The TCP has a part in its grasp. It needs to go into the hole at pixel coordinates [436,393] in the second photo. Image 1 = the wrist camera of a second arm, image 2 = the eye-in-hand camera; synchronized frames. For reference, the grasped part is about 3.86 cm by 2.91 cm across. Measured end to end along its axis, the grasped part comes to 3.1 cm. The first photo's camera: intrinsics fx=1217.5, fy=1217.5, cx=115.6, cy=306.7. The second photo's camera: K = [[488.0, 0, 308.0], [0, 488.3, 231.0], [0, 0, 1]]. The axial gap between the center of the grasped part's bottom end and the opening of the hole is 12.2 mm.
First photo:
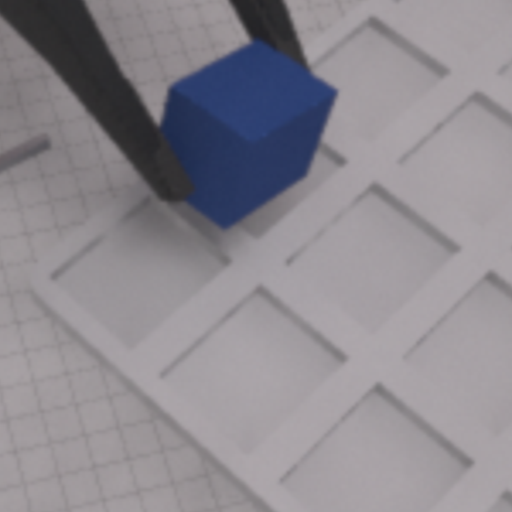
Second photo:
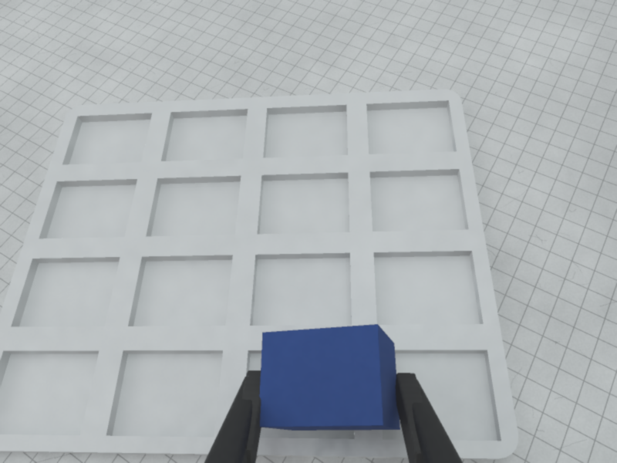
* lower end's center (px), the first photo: [228, 175]
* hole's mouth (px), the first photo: [141, 268]
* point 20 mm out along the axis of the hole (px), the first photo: [146, 229]
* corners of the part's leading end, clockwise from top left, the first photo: [147, 174], [231, 124], [307, 176], [224, 231]
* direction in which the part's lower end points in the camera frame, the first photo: [-0.17, 0.67, 0.72]
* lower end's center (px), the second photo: [344, 386]
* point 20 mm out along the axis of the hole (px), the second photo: [445, 382]
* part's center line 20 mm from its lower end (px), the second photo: [328, 379]
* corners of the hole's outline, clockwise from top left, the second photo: [378, 350], [487, 349], [501, 440], [382, 439]
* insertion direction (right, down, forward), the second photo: [0.08, 0.47, 0.88]
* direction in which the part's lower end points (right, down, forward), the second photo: [0.32, 0.39, 0.87]
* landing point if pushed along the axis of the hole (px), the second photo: [344, 393]
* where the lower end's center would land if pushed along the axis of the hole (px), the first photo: [222, 199]
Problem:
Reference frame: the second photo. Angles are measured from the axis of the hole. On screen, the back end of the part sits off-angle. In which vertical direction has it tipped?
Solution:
Down
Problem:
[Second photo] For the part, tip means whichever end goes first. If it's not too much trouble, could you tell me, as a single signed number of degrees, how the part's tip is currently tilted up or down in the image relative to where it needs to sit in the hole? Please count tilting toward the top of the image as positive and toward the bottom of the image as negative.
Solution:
+4.0°
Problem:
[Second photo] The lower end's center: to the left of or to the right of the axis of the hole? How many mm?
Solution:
34.8 mm left
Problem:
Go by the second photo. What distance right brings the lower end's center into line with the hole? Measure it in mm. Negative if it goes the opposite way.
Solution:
34.8
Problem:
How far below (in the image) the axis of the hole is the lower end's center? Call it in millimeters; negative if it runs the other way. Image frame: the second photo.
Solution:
-0.5
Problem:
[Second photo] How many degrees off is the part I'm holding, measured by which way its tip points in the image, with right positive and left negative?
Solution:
13.8°
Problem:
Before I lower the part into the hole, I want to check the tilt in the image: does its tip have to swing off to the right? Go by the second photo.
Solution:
No
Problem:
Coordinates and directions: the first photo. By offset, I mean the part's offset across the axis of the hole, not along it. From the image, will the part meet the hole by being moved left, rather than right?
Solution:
Yes
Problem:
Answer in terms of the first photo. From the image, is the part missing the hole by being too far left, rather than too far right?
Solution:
No
